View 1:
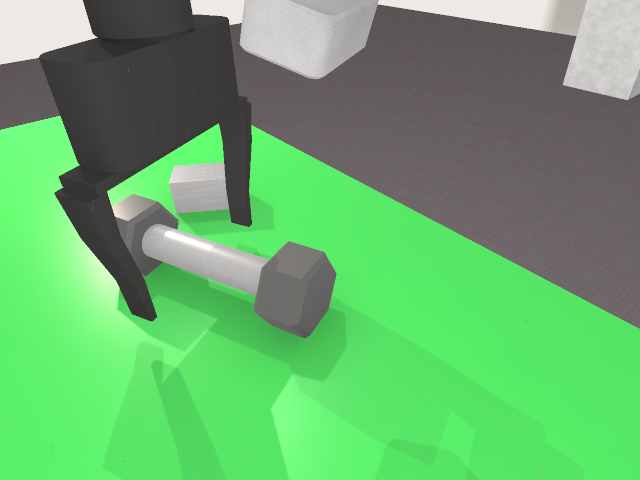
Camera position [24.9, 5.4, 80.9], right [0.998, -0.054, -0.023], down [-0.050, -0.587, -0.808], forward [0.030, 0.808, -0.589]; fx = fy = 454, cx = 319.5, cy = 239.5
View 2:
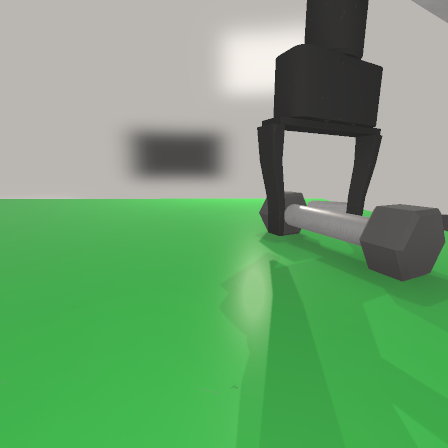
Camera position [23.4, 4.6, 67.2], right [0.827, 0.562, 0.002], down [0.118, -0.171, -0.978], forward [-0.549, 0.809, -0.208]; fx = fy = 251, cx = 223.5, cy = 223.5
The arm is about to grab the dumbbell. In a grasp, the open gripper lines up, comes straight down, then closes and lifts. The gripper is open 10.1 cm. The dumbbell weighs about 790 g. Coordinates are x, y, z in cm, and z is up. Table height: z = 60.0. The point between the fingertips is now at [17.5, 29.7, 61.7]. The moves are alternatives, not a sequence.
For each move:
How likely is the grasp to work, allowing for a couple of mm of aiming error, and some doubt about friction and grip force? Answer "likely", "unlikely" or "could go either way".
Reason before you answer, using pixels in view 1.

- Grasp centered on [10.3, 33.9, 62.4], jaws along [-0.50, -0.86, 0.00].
Open fingertips: [47, 263] and [157, 192]
Their height above the table: 2.4 cm
Way in: clear.
Between the pads: nothing. They close 0.7 cm to the side of it.
Answer: unlikely

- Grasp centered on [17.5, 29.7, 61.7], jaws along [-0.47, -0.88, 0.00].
Open fingertips: [147, 312] and [239, 224]
Their height above the table: 1.7 cm
Way in: clear.
The fingers overlap it by 1.9 cm from their tips.
Width at the pads: 2.4 cm
Once gripped, the pads press on it head-on.
Weight: about 790 g
Center of mass: [211, 260], 1.2 cm horizontally from the middle of where it's gripped
The pads can hold that.
Answer: likely

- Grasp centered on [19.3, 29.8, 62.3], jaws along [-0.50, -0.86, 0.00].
Open fingertips: [173, 300] and [265, 216]
Their height above the table: 2.3 cm
Way in: clear.
The fingers overlap it by 1.3 cm from their tips.
Width at the pads: 2.4 cm
Once gripped, the pads press on it head-on.
Weight: about 790 g
Center of mass: [211, 260], 0.4 cm horizontally from the middle of where it's gripped
The pads can hold that.
Answer: likely

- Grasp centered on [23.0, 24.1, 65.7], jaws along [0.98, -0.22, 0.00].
Open fingertips: [183, 256] and [368, 273]
Their height above the table: 5.7 cm
Way in: clear.
Between the pads: nothing. They close 1.0 cm short of it.
Answer: unlikely

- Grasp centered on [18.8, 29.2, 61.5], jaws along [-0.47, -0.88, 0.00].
Open fingertips: [167, 319] and [256, 229]
Their height above the table: 1.5 cm
Way in: clear.
The fingers overlap it by 2.1 cm from their tips.
Width at the pads: 2.4 cm
Once gripped, the pads press on it head-on.
Weight: about 790 g
Center of mass: [211, 260], 0.2 cm horizontally from the middle of where it's gripped
The pads can hold that.
Answer: likely
